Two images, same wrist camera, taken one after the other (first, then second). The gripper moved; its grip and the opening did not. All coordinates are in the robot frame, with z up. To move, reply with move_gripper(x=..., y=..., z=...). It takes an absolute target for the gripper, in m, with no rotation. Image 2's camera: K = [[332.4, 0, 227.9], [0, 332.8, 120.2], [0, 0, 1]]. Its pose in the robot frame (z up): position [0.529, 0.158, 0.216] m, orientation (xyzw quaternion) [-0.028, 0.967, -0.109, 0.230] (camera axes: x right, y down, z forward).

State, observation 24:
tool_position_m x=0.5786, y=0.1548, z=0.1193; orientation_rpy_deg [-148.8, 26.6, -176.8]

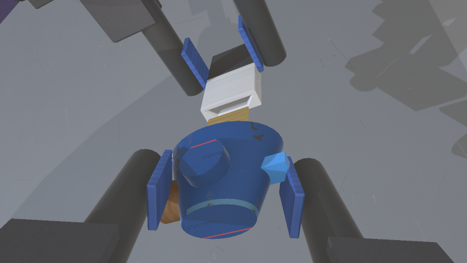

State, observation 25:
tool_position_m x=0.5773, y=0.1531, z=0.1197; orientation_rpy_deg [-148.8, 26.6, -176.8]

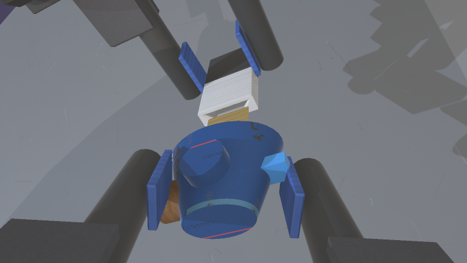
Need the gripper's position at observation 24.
x=0.5786, y=0.1548, z=0.1193
